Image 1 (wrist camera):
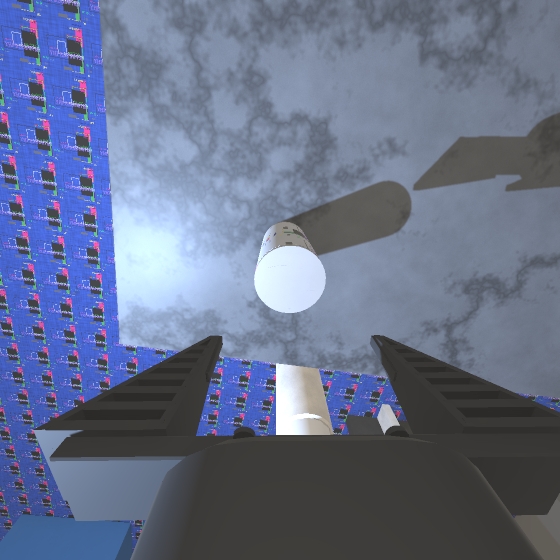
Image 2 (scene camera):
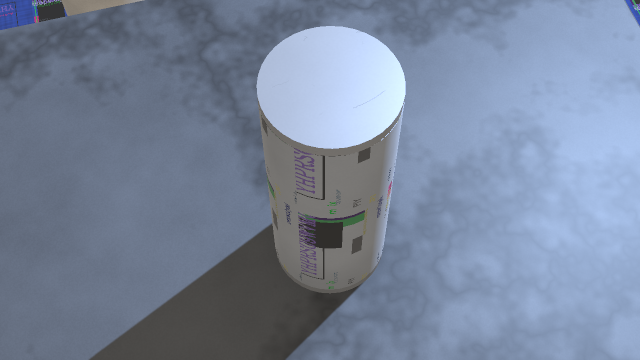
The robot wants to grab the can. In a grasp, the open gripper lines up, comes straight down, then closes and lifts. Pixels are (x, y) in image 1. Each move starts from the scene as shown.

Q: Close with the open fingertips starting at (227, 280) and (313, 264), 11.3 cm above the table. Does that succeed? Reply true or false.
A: false

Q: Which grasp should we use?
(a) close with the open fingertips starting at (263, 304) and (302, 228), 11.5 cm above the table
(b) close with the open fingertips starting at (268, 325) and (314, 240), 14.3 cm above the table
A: (a)

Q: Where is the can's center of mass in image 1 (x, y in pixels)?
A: (286, 257)
